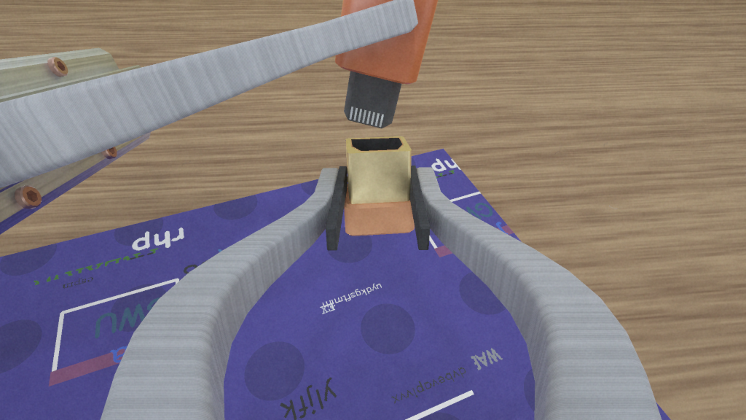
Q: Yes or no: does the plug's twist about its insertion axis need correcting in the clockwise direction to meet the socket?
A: No

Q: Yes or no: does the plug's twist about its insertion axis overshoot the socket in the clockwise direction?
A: Yes

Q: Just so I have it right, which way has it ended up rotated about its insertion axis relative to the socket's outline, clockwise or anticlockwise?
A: Clockwise

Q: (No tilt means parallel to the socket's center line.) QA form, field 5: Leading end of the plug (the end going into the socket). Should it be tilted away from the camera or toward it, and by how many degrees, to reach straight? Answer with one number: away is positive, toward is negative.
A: -12.0°

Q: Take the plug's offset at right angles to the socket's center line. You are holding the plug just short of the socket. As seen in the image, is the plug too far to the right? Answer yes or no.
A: No

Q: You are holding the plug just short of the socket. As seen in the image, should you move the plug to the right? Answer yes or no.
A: Yes

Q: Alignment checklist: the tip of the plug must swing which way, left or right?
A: right

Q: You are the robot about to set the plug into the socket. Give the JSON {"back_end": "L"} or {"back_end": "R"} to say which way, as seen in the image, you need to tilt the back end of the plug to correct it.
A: {"back_end": "L"}

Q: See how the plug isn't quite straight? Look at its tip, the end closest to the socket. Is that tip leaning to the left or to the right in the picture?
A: Left
